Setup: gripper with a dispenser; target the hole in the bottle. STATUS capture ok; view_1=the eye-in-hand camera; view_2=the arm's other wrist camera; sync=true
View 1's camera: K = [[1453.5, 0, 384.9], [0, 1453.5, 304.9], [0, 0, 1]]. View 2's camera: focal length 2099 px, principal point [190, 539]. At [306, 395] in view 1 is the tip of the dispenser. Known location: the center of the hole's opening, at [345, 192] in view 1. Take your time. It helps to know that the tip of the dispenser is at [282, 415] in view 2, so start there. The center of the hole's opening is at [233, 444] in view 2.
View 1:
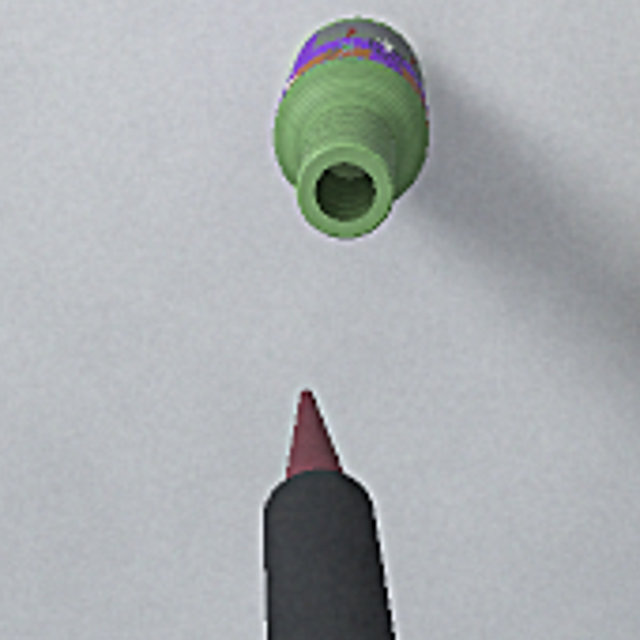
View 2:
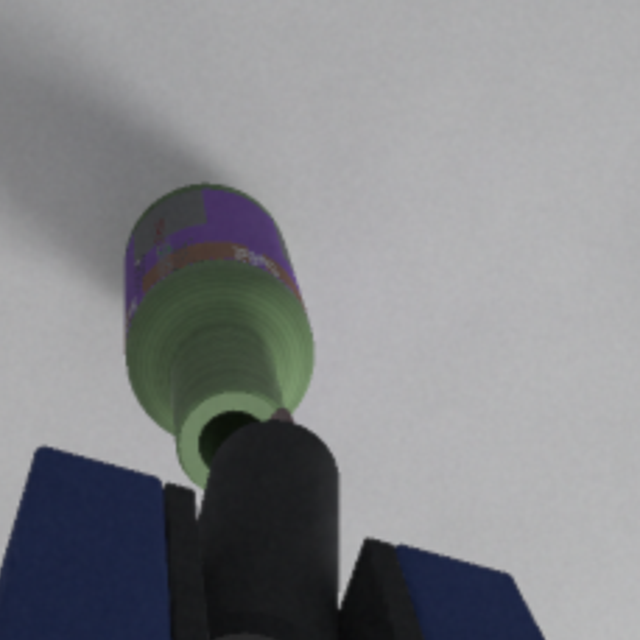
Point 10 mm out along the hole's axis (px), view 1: [343, 213]
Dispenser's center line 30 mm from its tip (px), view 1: [322, 554]
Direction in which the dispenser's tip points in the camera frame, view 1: [-0.10, -0.42, 0.90]
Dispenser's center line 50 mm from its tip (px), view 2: [261, 583]
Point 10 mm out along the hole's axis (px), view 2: [238, 476]
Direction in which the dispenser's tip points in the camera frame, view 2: [0.07, -0.28, 0.96]
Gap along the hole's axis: 33 mm
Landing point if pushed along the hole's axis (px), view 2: [259, 315]
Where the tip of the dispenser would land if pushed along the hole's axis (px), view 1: [319, 298]
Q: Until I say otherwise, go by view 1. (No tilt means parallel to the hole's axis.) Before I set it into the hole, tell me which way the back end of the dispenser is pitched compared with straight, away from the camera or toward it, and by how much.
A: Away from the camera by 5°
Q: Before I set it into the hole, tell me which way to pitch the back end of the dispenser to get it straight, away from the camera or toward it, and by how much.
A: Toward the camera by 5°
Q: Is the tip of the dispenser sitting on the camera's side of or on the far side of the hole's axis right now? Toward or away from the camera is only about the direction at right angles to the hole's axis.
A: Far side
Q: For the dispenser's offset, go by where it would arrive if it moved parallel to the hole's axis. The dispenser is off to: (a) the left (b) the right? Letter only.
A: a
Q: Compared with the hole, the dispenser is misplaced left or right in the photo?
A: Left
